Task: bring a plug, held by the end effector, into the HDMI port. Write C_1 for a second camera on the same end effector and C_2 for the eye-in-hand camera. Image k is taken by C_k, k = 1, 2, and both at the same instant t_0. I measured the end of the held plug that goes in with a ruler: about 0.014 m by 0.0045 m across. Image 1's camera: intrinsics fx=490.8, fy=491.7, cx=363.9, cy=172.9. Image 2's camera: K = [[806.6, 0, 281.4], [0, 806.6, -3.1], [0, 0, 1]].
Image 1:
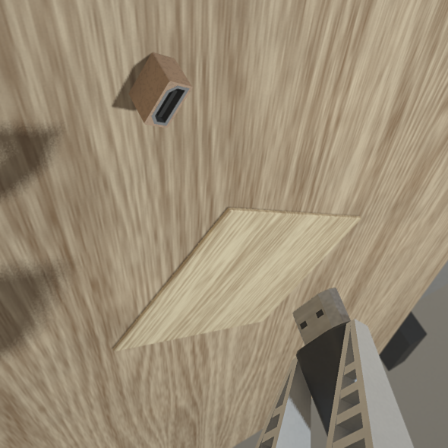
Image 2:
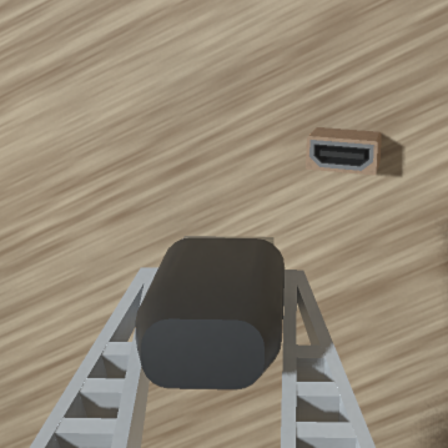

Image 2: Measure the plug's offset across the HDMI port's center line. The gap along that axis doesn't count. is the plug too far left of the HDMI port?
yes

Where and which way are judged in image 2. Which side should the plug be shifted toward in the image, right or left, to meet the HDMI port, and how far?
Right, 8.0 mm

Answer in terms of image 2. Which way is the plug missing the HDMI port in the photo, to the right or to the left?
It's missing it to the left.

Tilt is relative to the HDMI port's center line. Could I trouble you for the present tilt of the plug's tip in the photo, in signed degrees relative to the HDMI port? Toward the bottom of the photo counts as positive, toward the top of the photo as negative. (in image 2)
-2°

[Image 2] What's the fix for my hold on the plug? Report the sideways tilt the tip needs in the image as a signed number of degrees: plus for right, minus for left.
10°

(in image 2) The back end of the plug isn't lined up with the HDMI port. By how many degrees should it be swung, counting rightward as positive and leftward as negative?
-10°

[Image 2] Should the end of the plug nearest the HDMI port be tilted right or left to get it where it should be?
right

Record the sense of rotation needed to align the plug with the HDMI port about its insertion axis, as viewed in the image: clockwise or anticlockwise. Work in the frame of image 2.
clockwise

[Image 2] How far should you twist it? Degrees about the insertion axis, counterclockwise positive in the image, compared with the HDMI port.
-2

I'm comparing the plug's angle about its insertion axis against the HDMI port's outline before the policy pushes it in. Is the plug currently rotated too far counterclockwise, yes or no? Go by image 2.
Yes.
